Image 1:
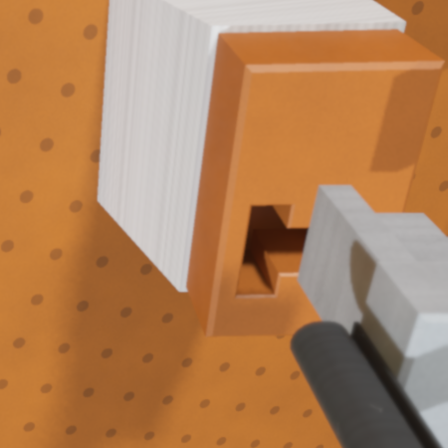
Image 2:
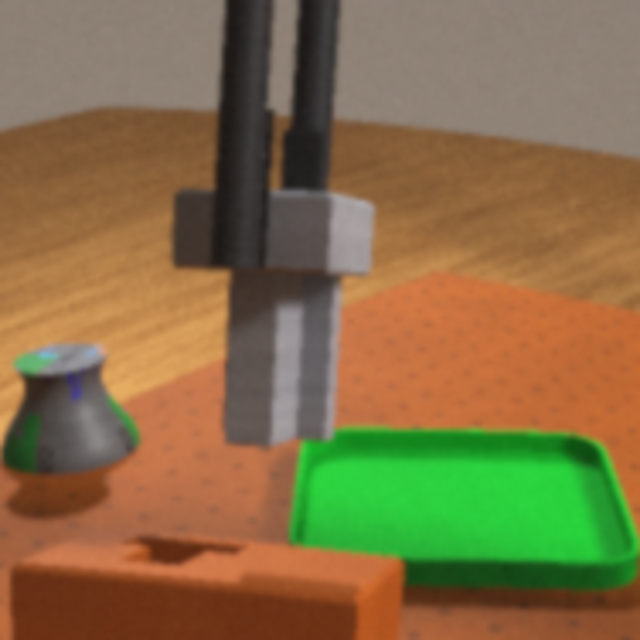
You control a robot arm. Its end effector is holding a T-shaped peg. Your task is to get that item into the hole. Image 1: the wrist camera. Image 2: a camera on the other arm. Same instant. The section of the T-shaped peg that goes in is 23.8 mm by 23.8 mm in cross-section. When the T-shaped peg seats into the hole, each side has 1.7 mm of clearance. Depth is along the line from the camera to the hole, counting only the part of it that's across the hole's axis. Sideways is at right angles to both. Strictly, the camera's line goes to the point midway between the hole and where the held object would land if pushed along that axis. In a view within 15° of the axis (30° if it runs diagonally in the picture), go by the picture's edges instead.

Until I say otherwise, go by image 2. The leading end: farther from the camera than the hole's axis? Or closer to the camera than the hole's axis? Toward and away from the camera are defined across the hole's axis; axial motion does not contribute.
Closer
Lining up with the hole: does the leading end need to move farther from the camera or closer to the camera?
Farther
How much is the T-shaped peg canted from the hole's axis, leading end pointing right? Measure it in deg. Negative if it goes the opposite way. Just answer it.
0
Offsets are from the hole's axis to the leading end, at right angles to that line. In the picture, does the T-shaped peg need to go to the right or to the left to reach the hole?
It needs to go to the left.
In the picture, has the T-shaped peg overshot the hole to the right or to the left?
It has overshot to the right.
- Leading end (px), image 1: [361, 232]
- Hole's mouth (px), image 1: [297, 252]
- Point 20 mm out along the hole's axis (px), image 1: [325, 296]
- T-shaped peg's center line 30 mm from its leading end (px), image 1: [426, 313]
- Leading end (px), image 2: [265, 440]
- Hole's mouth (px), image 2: [171, 551]
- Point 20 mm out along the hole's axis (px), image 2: [173, 465]
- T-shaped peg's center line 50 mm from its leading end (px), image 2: [277, 213]
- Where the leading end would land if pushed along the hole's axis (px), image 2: [259, 560]
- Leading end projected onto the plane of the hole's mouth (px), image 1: [317, 177]
